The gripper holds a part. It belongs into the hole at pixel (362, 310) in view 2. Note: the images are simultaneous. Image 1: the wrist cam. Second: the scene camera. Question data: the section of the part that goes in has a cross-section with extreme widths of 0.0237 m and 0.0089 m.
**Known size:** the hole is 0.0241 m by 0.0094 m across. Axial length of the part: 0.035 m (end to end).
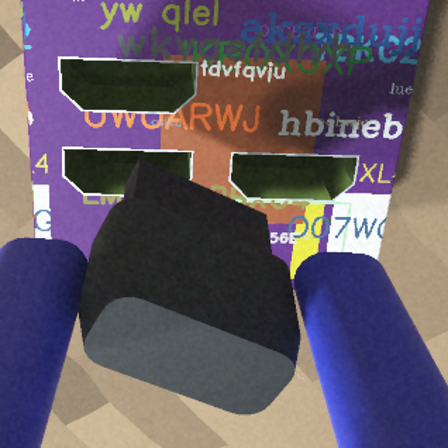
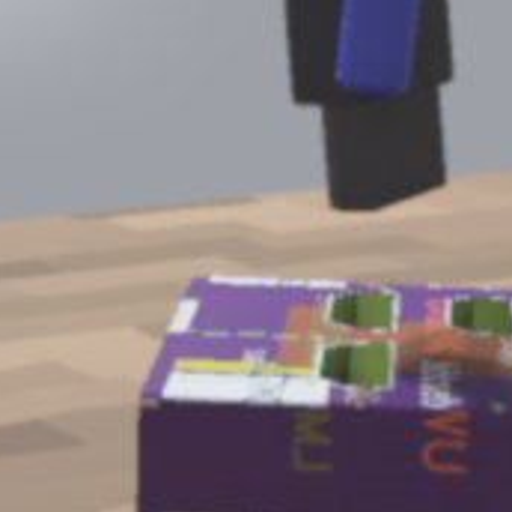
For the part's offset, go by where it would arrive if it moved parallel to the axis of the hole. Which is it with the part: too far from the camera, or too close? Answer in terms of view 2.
Too close to the camera, 11.6 mm.
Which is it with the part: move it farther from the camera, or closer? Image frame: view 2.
Move it farther from the camera, 11.6 mm.
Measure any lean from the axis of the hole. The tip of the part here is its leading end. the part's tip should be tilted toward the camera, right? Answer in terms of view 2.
no
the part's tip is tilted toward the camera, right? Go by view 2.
yes
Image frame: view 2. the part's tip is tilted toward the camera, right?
yes
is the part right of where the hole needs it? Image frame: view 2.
yes
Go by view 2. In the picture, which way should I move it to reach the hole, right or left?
left
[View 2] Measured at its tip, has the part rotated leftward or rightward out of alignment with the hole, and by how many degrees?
Rightward, 6°
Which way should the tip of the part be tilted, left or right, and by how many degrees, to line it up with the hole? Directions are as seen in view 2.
Left, 6 degrees
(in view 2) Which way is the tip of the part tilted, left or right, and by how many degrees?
Right, 6 degrees
